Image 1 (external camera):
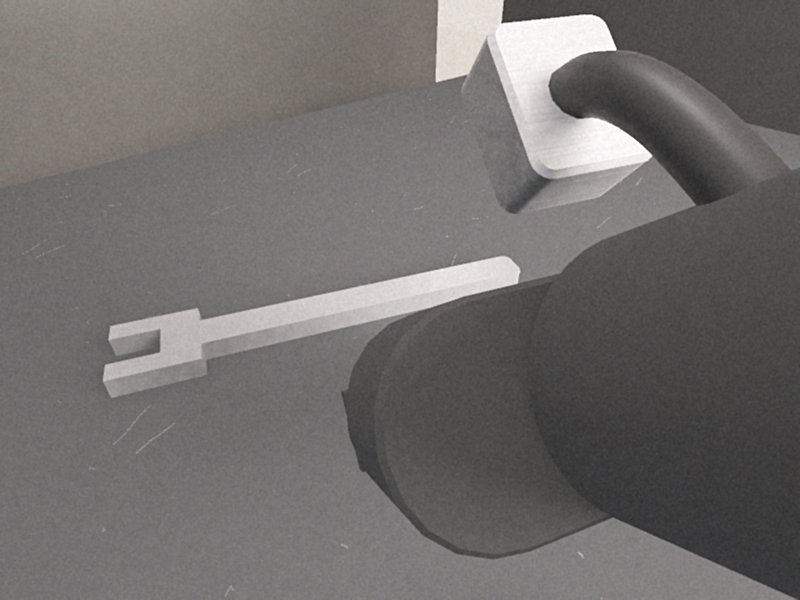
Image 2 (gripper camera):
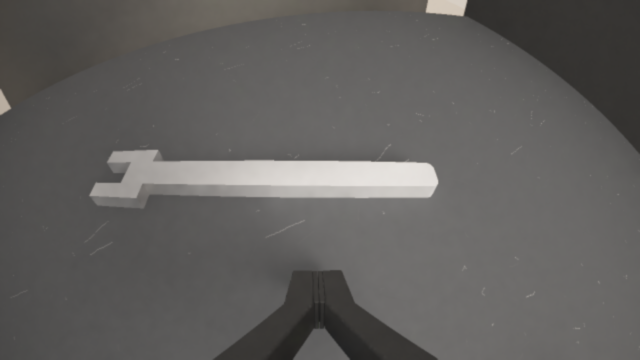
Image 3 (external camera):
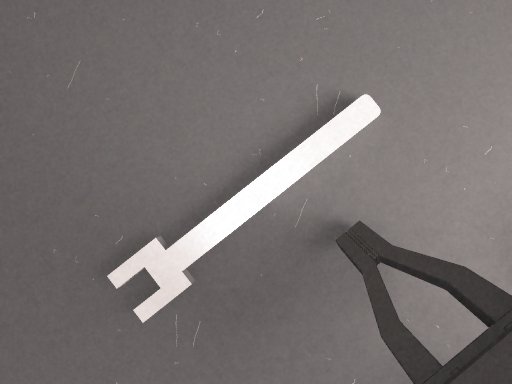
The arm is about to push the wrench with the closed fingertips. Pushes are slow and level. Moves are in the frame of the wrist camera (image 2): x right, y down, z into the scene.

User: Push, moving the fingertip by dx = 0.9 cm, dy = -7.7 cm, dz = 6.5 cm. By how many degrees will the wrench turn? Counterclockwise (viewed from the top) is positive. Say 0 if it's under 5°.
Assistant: 22

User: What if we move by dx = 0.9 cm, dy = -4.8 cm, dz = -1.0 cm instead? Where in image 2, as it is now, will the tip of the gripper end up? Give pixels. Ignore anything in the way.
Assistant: (339, 184)
